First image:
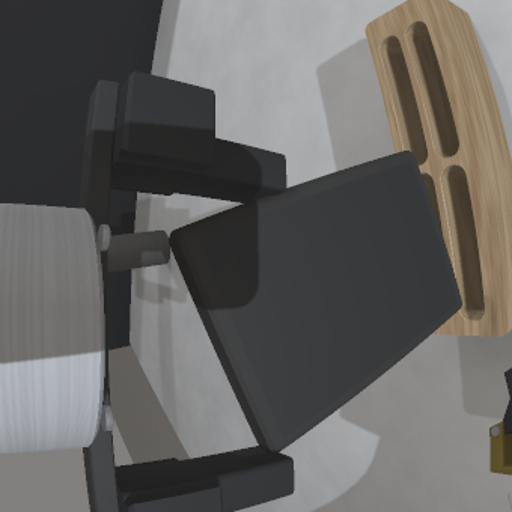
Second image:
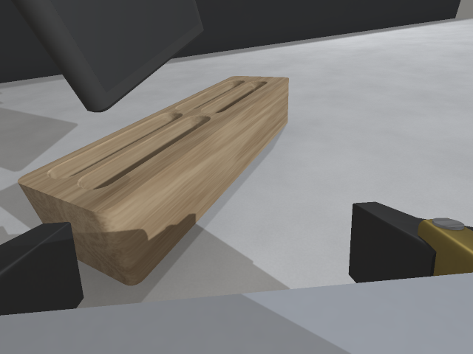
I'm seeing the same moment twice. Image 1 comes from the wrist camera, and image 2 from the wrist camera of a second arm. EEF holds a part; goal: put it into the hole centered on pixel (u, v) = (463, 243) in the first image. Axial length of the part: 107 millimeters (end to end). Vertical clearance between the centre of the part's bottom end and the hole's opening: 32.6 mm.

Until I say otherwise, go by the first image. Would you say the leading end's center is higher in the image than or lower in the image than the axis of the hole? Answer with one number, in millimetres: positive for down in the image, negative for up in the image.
-7

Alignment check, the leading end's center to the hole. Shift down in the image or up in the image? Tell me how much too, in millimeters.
down, 7 mm

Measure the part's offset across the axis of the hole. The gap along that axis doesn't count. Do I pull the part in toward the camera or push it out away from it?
Push it out away from the camera, 4 mm.

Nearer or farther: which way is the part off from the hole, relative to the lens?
Nearer

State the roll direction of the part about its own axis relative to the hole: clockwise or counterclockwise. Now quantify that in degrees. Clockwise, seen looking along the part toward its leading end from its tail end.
counterclockwise, 2°

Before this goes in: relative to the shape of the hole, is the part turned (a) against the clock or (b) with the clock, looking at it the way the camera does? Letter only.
a

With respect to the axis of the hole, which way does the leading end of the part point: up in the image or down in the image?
up

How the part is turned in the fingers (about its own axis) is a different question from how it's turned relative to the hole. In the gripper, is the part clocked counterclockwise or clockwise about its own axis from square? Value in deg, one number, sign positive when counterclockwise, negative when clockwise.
-1

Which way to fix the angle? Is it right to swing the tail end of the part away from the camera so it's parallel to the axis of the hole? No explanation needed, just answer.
no

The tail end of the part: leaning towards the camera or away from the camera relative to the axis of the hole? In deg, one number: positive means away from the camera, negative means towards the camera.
2
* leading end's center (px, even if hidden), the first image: [433, 231]
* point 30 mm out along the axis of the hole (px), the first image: [431, 247]
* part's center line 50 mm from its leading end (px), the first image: [357, 275]
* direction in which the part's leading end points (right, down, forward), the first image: [0.79, -0.41, 0.45]
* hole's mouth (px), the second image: [157, 143]
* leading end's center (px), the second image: [156, 65]
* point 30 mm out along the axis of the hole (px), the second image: [139, 75]
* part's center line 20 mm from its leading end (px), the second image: [132, 10]
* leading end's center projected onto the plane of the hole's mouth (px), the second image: [172, 138]
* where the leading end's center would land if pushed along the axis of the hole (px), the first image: [468, 228]

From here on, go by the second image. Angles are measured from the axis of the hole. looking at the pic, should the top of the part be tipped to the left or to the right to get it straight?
right

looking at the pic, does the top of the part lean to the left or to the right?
left
